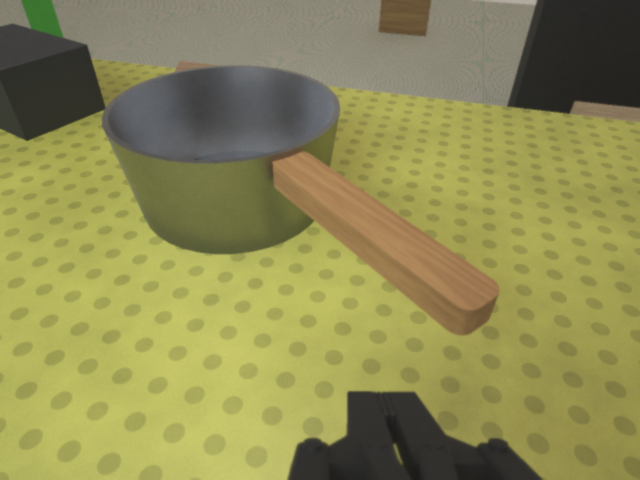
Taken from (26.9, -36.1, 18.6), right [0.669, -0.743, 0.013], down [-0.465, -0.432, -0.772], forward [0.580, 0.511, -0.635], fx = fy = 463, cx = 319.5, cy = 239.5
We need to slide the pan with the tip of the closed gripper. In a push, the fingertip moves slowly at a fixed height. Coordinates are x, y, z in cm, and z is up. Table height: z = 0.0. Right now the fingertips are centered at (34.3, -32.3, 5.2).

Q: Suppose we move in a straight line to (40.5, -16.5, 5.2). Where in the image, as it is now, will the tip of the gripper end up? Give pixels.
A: (221, 161)

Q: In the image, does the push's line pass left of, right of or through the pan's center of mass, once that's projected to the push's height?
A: Left of it

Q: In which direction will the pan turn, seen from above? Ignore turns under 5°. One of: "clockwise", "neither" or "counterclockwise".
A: clockwise

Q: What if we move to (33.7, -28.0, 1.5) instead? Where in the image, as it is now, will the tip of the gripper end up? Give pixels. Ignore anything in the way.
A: (277, 398)

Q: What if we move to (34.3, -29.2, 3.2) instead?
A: (310, 382)
